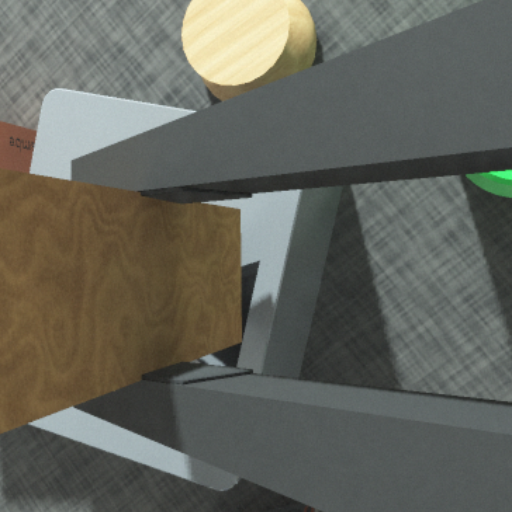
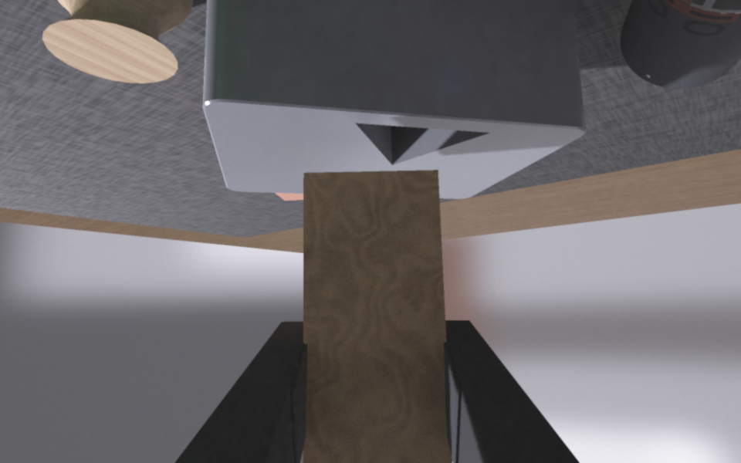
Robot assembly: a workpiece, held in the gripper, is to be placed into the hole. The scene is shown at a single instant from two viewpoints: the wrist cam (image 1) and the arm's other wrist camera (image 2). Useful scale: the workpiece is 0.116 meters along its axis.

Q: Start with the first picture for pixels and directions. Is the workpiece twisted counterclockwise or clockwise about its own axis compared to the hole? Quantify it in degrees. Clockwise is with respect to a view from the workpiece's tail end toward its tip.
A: Counterclockwise, 13 degrees
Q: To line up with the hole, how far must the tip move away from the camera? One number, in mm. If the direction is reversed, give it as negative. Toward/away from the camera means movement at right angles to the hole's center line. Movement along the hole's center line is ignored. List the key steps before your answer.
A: The first picture: tip at (204, 275), hole at (208, 317)
The second picture: tip at (371, 181), hole at (412, 142)
Let g be the gap along the axis, d the offset away from the first picture's camera, and s the offset downward in the first picture
s ≈ -10.2 mm
In the first picture it looks -1.6 mm out along the axis: 0.33 g + 0.94 d + 0.07 s = -1.6
In the second picture it looks 9.0 mm out along the axis: 0.94 g + 0.34 d - 0.03 s = 9.0
Solving: g = 11.0 mm, d = -4.8 mm
Answer: 4.8
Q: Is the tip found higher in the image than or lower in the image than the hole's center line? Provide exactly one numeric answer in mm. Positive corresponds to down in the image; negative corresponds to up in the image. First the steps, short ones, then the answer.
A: Tip at (204, 275), hole at (208, 317)
Gap along the axis ≈ 11.0 mm
Pushed straight in, it lands at (219, 274)
Its miss has a component of 41.0 px up in the image
Scale that way ≈ 4.02 px/mm
Offset = 41.0 / 4.02 = 10.2 mm
Answer: -10.2
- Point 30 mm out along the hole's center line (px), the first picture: (162, 329)
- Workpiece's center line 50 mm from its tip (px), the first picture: (110, 284)
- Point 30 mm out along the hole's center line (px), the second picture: (417, 258)
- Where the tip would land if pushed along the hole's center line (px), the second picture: (370, 139)
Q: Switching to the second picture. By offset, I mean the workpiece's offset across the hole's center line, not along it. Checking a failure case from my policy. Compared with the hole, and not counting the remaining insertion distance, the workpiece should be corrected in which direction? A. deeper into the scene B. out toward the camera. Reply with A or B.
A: A
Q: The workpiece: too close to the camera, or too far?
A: Too close
